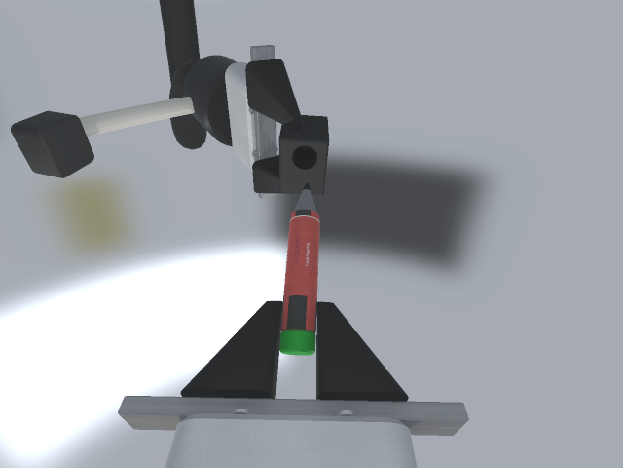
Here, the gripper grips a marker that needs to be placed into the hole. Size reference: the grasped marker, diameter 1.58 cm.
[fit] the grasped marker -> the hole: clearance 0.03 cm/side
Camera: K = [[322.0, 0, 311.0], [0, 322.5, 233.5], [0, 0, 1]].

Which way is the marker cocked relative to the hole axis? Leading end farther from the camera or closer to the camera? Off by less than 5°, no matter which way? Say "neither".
Closer

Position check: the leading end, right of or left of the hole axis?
Right

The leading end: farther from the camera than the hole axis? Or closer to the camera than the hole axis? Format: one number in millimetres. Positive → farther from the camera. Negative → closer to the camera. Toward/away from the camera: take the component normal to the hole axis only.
0

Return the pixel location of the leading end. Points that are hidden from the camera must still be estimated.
[307, 183]

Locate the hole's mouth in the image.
[304, 157]

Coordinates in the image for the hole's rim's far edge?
[304, 169]

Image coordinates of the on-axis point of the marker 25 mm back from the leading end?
[304, 223]

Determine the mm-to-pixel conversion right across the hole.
1.6

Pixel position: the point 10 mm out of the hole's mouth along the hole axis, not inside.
[304, 165]

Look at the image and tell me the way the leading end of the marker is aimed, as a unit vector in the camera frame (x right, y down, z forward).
[0.04, -0.89, 0.45]

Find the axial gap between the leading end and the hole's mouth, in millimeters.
30

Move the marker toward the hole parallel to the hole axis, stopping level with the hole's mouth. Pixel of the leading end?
[308, 157]

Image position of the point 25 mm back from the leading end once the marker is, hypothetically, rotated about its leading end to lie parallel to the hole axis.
[306, 210]
